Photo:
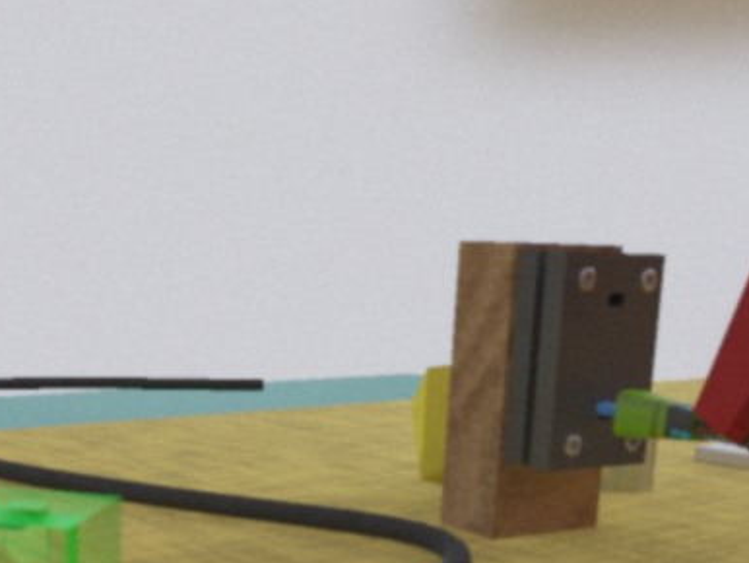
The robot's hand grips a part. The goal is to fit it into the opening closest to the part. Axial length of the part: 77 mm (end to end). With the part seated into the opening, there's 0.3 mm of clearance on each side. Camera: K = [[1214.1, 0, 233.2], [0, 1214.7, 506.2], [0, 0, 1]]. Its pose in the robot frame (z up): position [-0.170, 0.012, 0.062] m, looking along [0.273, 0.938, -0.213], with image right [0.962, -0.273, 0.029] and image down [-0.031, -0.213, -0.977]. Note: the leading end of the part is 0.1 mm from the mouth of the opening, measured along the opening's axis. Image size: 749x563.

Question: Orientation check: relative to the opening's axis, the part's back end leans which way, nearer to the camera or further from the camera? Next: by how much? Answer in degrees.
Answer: 0 degrees

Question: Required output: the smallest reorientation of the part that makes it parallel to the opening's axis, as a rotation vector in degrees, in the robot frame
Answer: [0, 0, 0]

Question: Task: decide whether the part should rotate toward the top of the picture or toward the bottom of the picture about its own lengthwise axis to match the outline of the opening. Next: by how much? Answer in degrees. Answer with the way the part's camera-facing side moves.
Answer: Unclear from this view: probably between 25 degrees up and 9 degrees down. A closer look or another angle would help.

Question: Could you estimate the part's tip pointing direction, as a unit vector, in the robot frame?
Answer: [-0.23, 0.97, 0.00]

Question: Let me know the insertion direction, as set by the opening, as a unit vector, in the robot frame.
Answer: [-0.23, 0.97, 0.00]

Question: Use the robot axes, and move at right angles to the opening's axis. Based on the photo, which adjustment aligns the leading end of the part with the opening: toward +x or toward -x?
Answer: +x

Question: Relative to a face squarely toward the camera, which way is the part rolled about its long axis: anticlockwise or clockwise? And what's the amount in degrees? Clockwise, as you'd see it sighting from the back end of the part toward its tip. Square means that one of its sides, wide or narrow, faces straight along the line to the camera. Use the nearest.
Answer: Unclear from this view: somewhere between 15 degrees clockwise and 18 degrees anticlockwise. I'd look again from closer, or from another side.

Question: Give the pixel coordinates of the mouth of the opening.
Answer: (605, 412)

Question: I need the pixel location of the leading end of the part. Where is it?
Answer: (603, 408)

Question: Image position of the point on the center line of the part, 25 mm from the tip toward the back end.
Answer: (699, 425)

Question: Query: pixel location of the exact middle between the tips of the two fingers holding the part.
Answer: (741, 447)

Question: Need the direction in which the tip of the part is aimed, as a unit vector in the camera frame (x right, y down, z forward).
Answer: [-0.49, -0.20, 0.85]

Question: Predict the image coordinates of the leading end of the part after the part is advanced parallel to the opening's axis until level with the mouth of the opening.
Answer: (602, 408)

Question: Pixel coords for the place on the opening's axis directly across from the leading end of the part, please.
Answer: (606, 412)
